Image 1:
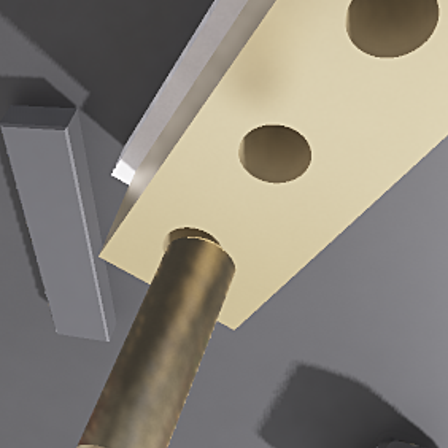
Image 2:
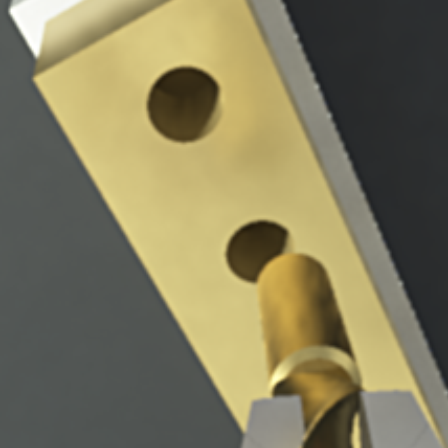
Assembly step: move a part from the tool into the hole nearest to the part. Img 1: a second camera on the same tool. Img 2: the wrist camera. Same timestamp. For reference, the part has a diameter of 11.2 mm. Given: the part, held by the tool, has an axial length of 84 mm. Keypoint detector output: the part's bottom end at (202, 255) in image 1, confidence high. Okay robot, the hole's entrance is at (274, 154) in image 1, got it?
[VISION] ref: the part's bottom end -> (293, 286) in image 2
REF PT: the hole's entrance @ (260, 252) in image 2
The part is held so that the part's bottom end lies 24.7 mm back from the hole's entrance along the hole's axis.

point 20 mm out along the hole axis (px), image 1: (254, 232)
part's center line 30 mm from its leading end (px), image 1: (132, 421)
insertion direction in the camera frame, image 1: [0.31, -0.72, 0.62]
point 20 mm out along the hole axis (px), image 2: (272, 311)
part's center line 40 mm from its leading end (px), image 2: (318, 399)
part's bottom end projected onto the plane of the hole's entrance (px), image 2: (275, 214)
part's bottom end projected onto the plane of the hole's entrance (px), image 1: (232, 159)
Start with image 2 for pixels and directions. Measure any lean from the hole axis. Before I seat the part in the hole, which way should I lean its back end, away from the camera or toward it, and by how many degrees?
Away from the camera, by 10 degrees.
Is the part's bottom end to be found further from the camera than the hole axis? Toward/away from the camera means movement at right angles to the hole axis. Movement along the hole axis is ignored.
no
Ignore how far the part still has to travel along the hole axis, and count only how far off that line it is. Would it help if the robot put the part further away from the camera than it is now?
Yes
